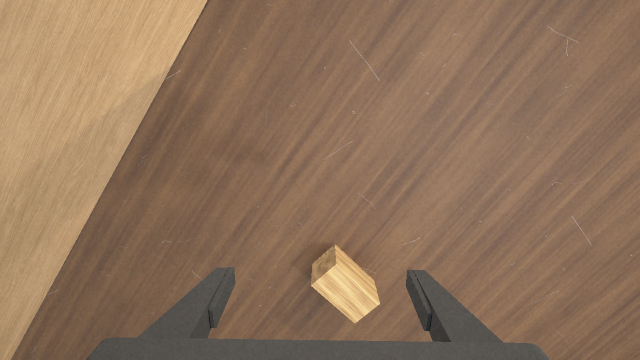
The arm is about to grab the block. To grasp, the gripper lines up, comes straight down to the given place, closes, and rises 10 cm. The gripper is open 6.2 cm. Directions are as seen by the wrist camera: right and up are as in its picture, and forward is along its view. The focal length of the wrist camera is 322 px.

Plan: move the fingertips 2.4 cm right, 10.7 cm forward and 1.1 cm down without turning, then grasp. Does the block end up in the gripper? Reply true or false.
false

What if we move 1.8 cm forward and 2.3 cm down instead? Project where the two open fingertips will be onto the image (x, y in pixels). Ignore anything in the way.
[246, 316] and [394, 318]

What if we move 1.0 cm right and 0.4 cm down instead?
[262, 287] and [433, 289]

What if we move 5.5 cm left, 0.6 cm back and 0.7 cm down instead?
[71, 301] and [251, 303]

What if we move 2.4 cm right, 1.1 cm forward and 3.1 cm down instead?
[301, 344] and [457, 346]

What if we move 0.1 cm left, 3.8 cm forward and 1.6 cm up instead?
[253, 217] and [382, 219]

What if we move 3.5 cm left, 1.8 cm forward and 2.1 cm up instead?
[164, 211] and [311, 213]

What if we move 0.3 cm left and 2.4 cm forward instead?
[242, 259] and [384, 261]
